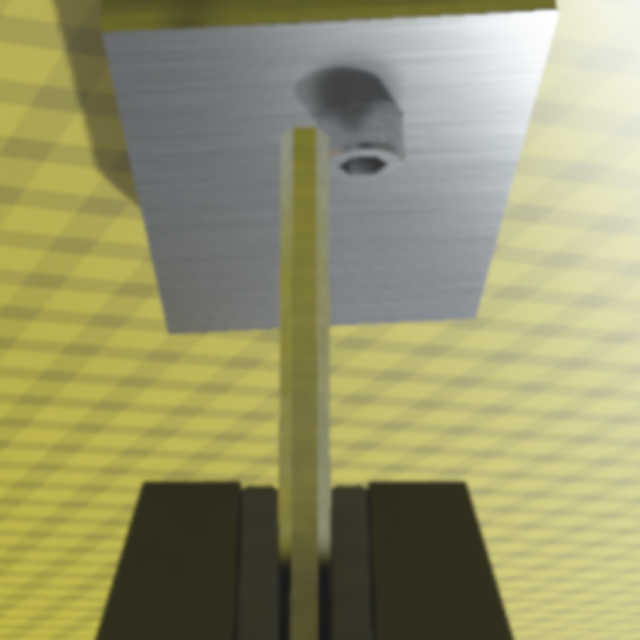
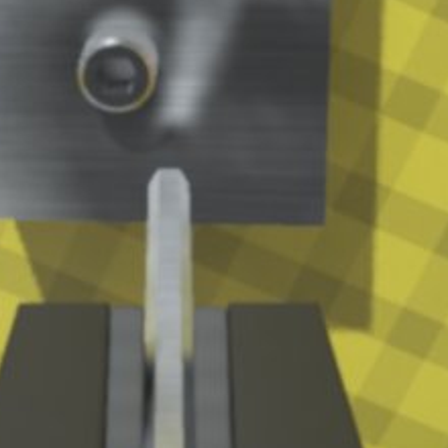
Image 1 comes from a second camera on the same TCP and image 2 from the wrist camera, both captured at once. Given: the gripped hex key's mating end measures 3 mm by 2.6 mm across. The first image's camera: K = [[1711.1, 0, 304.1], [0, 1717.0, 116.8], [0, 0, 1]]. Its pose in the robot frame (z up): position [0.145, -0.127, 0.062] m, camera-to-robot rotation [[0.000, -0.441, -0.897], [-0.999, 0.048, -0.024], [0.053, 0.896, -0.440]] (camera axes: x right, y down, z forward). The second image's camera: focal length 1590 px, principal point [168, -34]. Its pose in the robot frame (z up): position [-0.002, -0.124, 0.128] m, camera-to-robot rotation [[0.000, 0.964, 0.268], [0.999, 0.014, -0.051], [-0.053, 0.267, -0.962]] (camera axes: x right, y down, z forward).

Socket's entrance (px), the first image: [363, 165]
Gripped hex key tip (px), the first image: [304, 133]
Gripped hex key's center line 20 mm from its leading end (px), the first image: [304, 441]
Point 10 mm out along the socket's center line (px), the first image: [373, 303]
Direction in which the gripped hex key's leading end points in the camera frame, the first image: [0.00, -0.90, 0.44]
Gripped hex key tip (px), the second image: [168, 183]
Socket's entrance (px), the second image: [116, 76]
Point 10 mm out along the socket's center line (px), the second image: [104, 124]
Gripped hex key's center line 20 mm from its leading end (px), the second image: [168, 306]
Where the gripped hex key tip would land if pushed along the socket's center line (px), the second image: [169, 177]
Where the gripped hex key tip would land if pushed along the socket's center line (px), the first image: [303, 115]
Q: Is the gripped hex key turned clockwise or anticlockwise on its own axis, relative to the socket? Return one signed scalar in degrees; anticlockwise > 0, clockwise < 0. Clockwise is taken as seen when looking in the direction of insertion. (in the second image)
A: 0
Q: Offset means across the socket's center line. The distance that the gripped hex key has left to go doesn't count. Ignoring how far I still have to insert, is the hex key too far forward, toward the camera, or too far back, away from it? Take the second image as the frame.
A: It's too far back.
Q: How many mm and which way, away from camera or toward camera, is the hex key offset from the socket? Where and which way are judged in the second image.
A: 7.3 mm away from the camera.
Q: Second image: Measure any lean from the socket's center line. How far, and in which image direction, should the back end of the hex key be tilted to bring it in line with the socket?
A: 3° to the left
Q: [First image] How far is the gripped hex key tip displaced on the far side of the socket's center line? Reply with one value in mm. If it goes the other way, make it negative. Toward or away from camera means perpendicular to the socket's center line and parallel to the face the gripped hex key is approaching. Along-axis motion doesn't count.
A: -8.4
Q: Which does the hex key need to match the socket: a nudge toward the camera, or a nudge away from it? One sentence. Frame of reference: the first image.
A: It needs a nudge away from the camera.
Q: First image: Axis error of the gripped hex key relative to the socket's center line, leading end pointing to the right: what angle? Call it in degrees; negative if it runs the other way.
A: 3
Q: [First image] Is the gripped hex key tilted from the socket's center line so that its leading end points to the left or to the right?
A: Right
